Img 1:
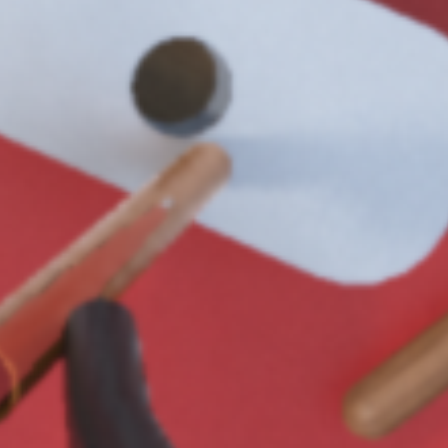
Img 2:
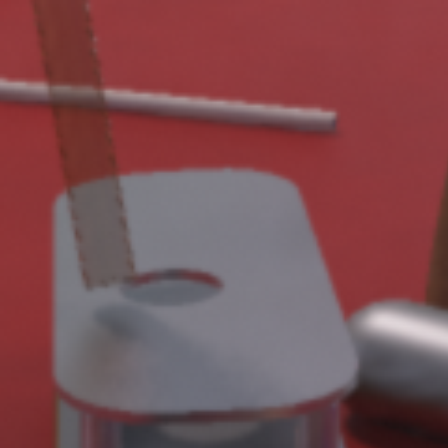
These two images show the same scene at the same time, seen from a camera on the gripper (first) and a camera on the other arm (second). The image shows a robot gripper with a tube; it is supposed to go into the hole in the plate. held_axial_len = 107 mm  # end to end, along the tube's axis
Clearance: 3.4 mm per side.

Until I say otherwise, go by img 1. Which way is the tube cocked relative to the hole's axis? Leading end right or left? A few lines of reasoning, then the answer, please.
Leading end at [206, 167]
50 mm back along its center line: [128, 240]
If it were straight, that would be at [261, 230]
The difference has a component of 130.8 px left
At about 9.5 px/mm, that's 130.8 / 9.5 = 13.8 mm
Its back end leans asin(13.8 / 50) = 16° that way, so its leading end points right
Answer: Right
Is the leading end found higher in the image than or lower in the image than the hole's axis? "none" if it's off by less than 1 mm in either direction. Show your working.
Leading end at [206, 167], hole at [182, 87]
Gap along the axis ≈ 3.9 mm
Pushed straight in, it lands at [203, 163]
Its miss has a component of 76.6 px down in the image
Scale that way ≈ 7.37 px/mm
Offset = 76.6 / 7.37 = 10.4 mm
Answer: Lower
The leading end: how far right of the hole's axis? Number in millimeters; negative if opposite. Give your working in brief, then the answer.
Leading end at [206, 167], hole at [182, 87]
Gap along the axis ≈ 3.9 mm
Pushed straight in, it lands at [203, 163]
Its miss has a component of 22.6 px right
Scale that way ≈ 7.43 px/mm
Offset = 22.6 / 7.43 = 3.0 mm
Answer: 3.0
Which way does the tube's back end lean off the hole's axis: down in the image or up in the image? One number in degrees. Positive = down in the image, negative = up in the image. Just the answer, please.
2
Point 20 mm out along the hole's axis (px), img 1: [198, 101]
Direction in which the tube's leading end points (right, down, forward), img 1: [0.29, -0.13, 0.95]
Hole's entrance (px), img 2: [171, 287]
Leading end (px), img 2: [110, 282]
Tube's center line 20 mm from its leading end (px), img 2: [83, 133]
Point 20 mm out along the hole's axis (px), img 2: [169, 145]
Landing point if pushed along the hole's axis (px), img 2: [111, 309]
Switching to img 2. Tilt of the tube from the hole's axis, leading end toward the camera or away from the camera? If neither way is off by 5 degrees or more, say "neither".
Toward
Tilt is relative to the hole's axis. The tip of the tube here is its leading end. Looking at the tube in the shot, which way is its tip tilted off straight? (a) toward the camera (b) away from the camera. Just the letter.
a
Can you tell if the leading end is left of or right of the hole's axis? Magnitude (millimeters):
8.0 mm left
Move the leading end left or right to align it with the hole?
Right
